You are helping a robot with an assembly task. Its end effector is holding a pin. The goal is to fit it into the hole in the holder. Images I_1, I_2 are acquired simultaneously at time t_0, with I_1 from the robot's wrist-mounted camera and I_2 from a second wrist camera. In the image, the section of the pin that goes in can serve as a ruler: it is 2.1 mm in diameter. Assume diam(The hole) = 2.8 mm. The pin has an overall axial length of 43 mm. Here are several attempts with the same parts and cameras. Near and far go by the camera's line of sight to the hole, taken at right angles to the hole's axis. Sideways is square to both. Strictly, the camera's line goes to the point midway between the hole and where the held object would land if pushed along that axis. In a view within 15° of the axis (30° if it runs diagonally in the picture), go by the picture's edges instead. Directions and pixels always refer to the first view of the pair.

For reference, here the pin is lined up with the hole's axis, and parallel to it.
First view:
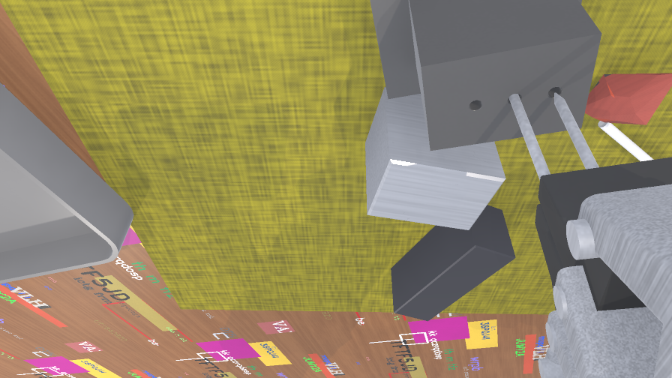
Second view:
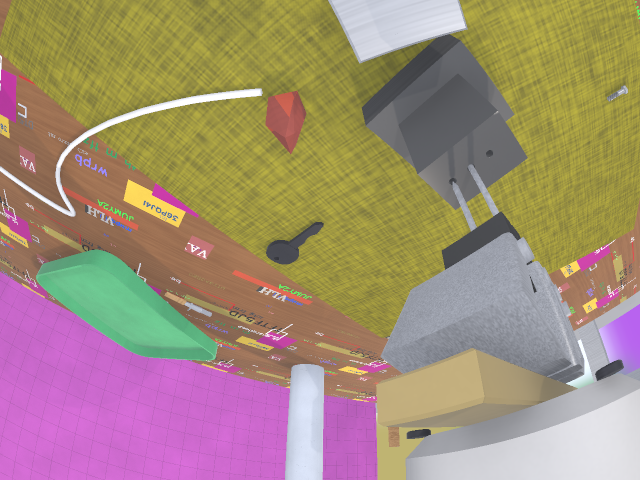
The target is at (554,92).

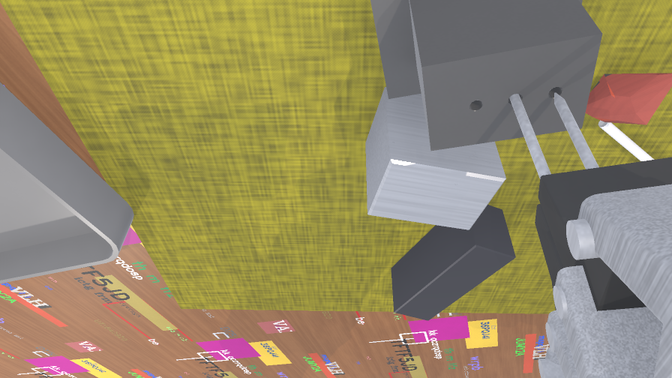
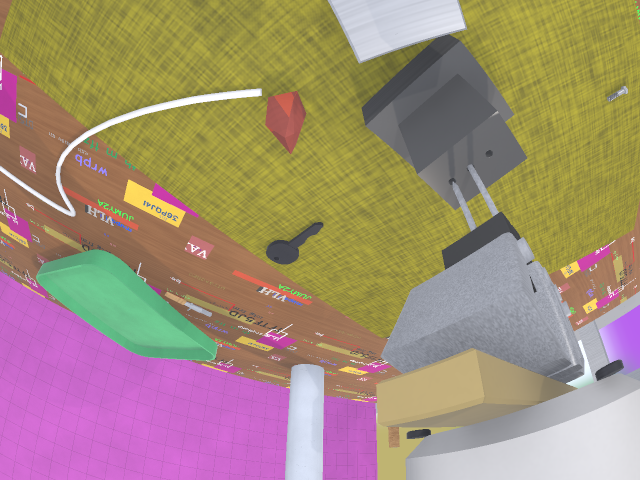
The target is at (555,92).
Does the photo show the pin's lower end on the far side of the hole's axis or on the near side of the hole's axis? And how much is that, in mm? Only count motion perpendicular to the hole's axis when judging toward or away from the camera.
Near side, 0.1 mm

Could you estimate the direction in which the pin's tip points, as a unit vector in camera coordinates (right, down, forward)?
[0.03, -0.74, 0.67]

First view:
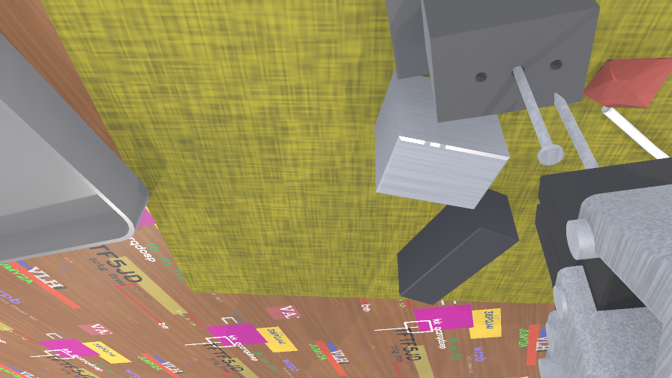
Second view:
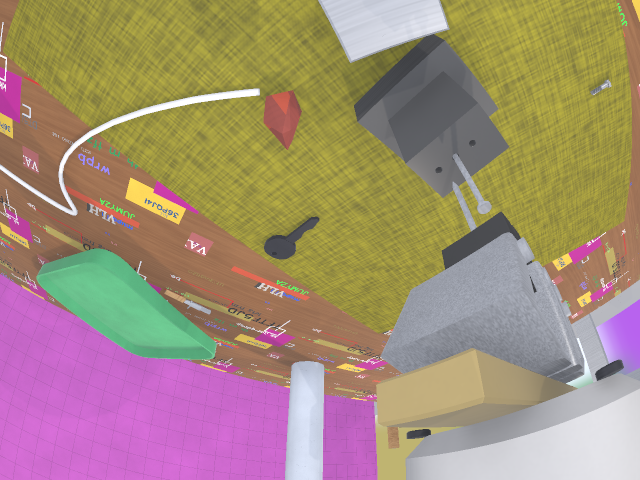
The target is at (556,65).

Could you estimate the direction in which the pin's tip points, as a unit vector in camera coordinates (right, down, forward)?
[0.03, -0.74, 0.67]

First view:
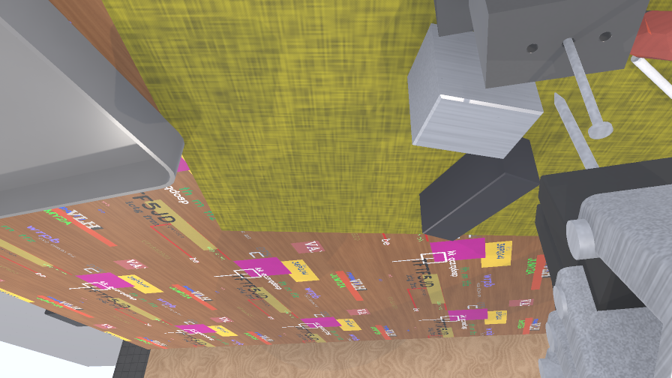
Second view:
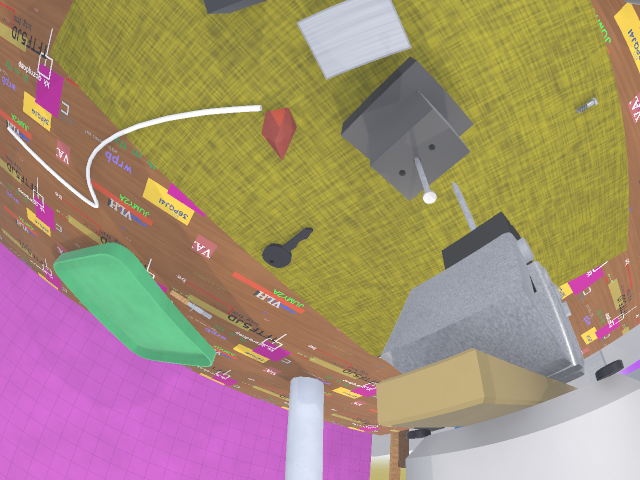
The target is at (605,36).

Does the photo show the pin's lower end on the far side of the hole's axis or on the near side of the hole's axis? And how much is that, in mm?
Near side, 11.6 mm

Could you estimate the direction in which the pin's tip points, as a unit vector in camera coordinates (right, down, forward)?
[0.03, -0.74, 0.67]
